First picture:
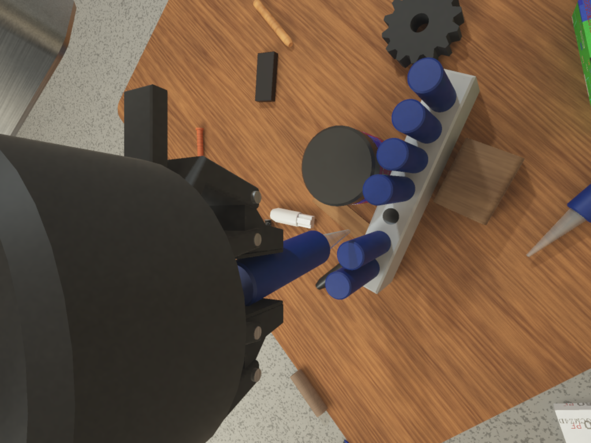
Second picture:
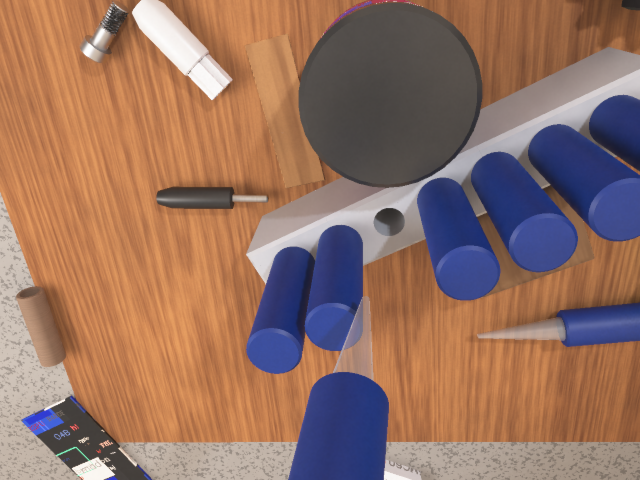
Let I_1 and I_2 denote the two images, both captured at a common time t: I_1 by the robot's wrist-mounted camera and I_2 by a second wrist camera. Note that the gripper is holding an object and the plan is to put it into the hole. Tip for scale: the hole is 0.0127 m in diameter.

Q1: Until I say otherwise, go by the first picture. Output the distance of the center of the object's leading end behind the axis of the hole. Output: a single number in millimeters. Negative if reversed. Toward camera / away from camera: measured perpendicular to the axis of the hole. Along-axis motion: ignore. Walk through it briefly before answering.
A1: The first picture: tip at x=348, y=231, hole at x=390, y=216
The second picture: tip at x=365, y=299, hole at x=389, y=222
Let g be the gap along the axis, d the offset away from the first picture's camera, and s the offset downward in the first picture
s ≈ 2.0 mm
In the first picture it looks 27.0 mm out along the axis: 0.28 g + 0.96 d - 0.01 s = 27.0
In the second picture it looks 22.5 mm out along the axis: 0.41 g - 0.46 d + 0.79 s = 22.5
Solving: g = 62.2 mm, d = 10.0 mm
Final answer: 10.0
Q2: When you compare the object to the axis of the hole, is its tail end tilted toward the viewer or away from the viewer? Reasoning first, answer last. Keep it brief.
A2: If it were straight, the object would be seen about 23° from end-on
It's seen about 28° from end-on
Its tail end leans 28 - 23 = 5° away from the viewer, so its tip points toward the viewer
Final answer: Away
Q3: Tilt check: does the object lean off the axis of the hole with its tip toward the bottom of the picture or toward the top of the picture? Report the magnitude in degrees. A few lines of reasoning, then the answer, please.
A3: Tip at x=348, y=231
50 mm back along its center line: x=307, y=251
If it were straight, that would be at x=310, y=242
The difference has a component of 7.6 px toward the bottom of the picture
At about 1.97 px/mm, that's 7.6 / 1.97 = 3.9 mm
Its tail end leans asin(3.9 / 50) = 4° that way, so its tip points toward the top of the picture
Final answer: 4 degrees up
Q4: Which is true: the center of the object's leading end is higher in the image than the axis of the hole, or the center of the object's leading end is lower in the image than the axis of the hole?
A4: Lower
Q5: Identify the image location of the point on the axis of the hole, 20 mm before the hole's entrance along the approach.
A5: x=383, y=218
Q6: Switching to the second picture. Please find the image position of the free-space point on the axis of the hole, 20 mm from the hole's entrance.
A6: x=391, y=243
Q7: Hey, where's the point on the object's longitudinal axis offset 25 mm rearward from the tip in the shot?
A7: x=356, y=353
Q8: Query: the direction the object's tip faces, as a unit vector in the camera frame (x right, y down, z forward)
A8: [0.18, -0.47, 0.86]
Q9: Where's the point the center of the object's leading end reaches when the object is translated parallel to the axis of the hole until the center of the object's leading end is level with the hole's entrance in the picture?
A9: x=364, y=217
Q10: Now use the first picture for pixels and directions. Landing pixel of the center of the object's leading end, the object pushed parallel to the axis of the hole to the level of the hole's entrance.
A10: x=379, y=222
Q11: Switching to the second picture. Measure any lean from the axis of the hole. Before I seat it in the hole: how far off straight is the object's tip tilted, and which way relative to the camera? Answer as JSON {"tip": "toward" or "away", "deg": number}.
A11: {"tip": "toward", "deg": 2}
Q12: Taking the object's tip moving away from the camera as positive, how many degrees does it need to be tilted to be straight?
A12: 2°
